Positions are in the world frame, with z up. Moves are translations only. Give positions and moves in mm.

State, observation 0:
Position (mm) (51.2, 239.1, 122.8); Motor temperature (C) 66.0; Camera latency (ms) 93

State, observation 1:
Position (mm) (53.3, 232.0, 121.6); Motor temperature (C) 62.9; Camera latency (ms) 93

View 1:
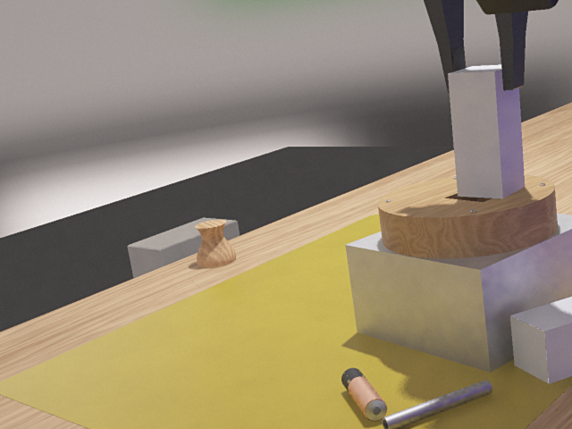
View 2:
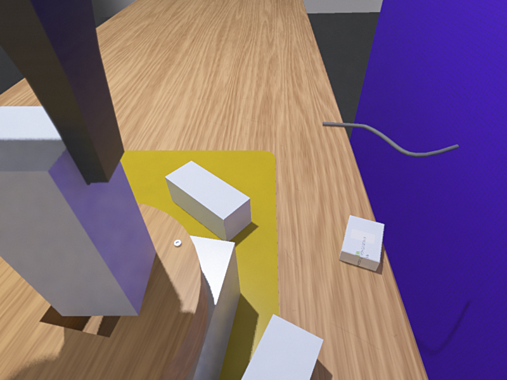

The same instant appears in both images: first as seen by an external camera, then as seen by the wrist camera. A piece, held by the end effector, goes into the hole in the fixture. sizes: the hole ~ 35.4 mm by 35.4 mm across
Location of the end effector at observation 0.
(51.2, 239.1, 122.8)
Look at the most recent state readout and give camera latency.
93 ms
